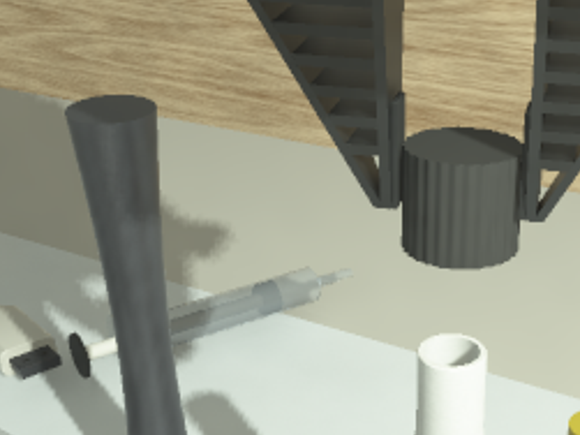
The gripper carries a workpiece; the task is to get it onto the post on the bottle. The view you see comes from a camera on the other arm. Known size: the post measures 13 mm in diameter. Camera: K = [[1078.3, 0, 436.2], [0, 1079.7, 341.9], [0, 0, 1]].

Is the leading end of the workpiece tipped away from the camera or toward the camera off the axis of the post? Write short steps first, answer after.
If it were straight, the workpiece would be seen about 64° from end-on
It's seen about 67° from end-on
Its upper end leans 67 - 64 = 3° away from the camera, so its leading end points toward the camera
Answer: Toward
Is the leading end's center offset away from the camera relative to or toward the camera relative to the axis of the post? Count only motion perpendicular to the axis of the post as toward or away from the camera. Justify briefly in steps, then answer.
Leading end at [459, 245], post at [452, 350]
Gap along the axis ≈ 22.5 mm
Pushed straight on, it lands at [456, 355]
Its miss has a component of 4.8 px toward the camera
Scale that way ≈ 2.83 px/mm
Offset = 4.8 / 2.83 = 1.7 mm
Answer: Toward
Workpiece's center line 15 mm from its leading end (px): [463, 162]
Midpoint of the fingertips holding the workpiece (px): [460, 207]
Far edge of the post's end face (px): [452, 333]
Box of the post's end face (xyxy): [417, 333, 486, 369]
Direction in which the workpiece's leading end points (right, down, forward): [-0.02, 0.88, 0.48]
